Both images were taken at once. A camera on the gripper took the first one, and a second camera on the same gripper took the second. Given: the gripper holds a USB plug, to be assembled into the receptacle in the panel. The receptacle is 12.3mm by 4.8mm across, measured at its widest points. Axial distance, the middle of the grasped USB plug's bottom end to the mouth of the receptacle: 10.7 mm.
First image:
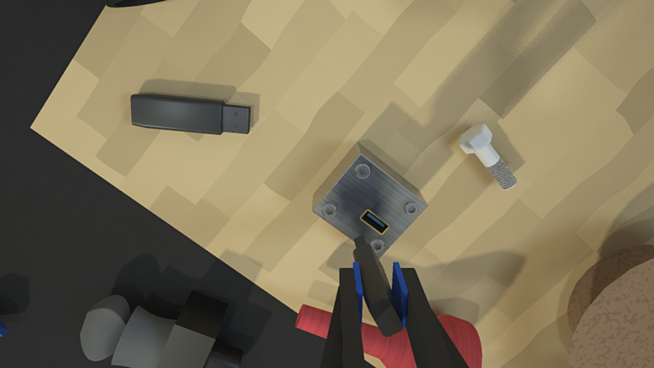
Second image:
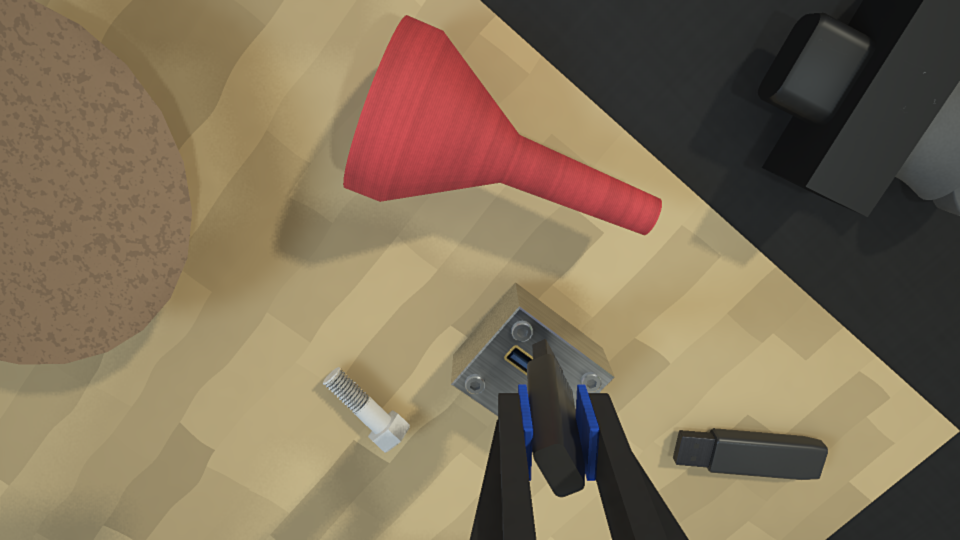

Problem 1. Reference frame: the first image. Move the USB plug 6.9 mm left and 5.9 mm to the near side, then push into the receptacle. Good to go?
Not yet. That move goes the wrong way. Tilt the USB plug's rear end 3.2 deg left, pivoting on its leading end. Twist it 23.9 deg counterclockwise, as seen from its rear end. Move the USB plug 6.9 mm right and 5.9 mm to the near side. Then guide it straight in.
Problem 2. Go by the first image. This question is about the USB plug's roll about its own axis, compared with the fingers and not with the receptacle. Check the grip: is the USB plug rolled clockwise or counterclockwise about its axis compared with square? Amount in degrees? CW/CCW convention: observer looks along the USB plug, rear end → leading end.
counterclockwise, 27.9 deg
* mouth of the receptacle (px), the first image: (374, 222)
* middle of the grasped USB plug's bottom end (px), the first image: (364, 247)
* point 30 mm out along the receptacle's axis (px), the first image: (383, 253)
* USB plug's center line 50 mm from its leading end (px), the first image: (385, 314)
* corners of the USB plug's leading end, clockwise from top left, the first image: (353, 238), (362, 234), (374, 256), (365, 261)
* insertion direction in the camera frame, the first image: [0.00, -0.33, 0.94]
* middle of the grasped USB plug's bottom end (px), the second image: (547, 357)
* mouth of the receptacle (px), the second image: (525, 363)
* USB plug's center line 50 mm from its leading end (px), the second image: (558, 465)
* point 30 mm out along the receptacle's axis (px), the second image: (533, 414)
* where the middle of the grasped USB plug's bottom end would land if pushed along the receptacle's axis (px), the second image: (544, 342)
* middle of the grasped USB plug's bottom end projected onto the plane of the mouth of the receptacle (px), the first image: (362, 236)
